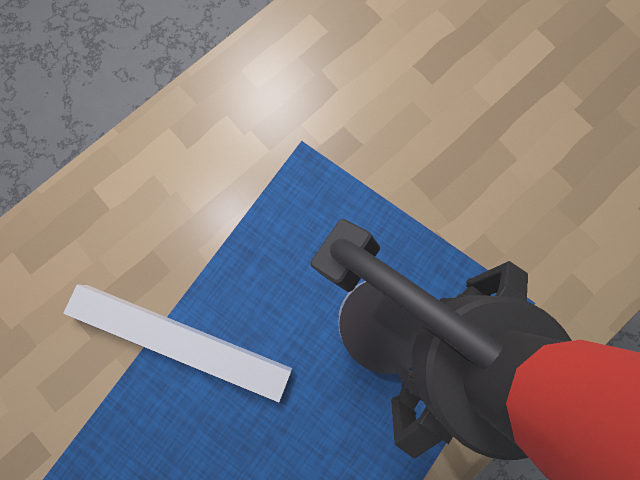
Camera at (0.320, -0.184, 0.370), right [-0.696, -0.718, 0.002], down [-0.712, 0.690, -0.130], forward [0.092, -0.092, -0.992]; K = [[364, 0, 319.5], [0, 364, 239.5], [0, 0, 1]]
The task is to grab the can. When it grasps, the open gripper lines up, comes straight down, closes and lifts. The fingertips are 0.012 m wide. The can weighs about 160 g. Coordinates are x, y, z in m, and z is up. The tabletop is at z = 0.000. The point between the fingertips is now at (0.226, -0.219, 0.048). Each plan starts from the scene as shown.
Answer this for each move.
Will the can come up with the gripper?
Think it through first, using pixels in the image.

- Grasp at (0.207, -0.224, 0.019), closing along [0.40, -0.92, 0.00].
Open fingertips: (422, 374) and (444, 315)
Their height above the table: 0.019 m
Way in: clear.
Between the pads: nothing. They close 0.002 m to the side of it.
Answer: No.

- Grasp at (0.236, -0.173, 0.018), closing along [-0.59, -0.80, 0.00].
Open fingertips: (342, 365) and (404, 356)
Their height above the table: 0.018 m
Way in: a finger hits the can at (408, 353).
Answer: No.
